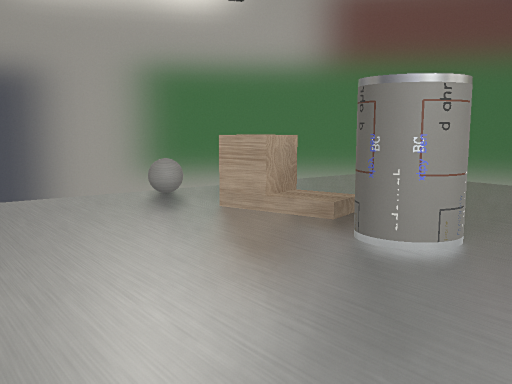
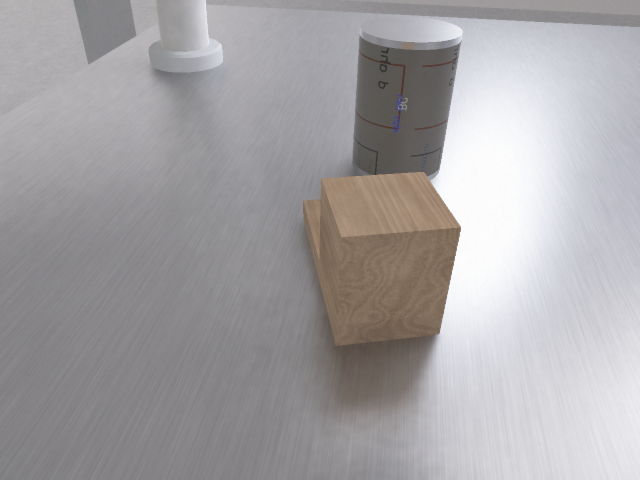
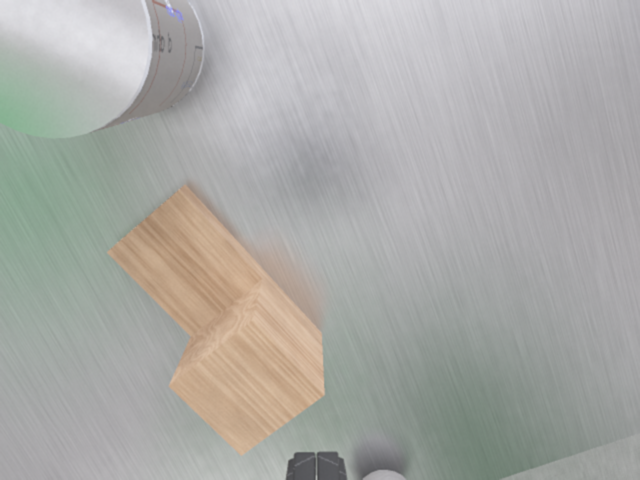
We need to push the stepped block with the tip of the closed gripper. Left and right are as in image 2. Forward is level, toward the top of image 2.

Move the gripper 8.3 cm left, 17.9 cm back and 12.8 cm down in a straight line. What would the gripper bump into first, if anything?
Nothing
